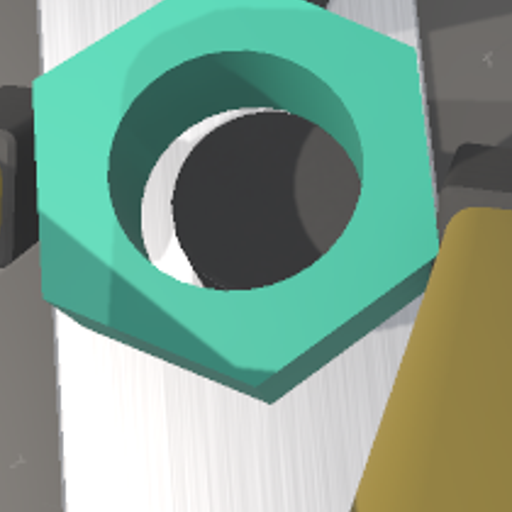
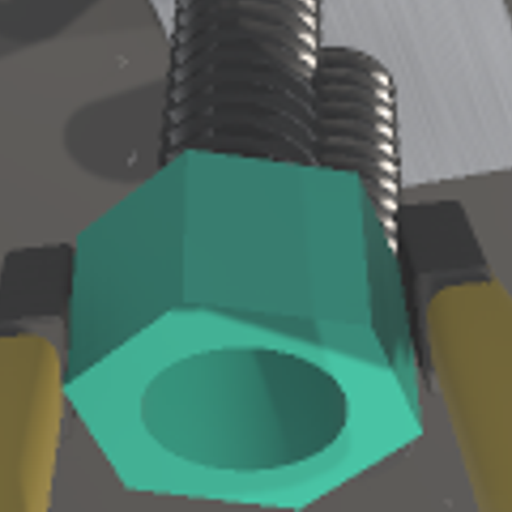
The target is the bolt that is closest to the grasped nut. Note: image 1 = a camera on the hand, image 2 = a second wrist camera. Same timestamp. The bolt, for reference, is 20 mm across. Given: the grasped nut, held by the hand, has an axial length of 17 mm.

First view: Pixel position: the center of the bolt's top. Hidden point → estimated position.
(271, 202)

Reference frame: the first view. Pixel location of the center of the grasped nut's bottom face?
(254, 212)

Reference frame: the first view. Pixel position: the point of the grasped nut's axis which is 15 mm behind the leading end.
(239, 173)

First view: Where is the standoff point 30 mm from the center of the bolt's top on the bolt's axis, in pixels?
(259, 131)

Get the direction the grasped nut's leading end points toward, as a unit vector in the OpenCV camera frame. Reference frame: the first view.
[-0.16, 0.26, 0.95]

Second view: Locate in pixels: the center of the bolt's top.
(237, 222)

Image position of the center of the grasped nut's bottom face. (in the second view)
(242, 254)

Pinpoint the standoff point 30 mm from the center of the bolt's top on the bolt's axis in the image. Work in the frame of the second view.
(223, 499)

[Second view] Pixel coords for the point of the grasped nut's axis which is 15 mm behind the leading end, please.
(243, 391)

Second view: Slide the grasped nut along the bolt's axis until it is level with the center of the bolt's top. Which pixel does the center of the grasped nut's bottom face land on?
(244, 209)

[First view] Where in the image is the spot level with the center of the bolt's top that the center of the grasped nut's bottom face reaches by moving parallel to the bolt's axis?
(257, 222)

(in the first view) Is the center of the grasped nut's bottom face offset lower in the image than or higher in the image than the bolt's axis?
Lower

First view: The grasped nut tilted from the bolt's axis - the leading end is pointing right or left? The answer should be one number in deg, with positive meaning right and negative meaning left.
+3

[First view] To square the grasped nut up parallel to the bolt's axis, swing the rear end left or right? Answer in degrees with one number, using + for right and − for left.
+3

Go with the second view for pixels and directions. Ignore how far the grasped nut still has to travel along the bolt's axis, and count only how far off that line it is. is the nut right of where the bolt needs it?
yes

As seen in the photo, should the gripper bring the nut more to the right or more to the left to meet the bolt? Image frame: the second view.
It should bring it more to the left.
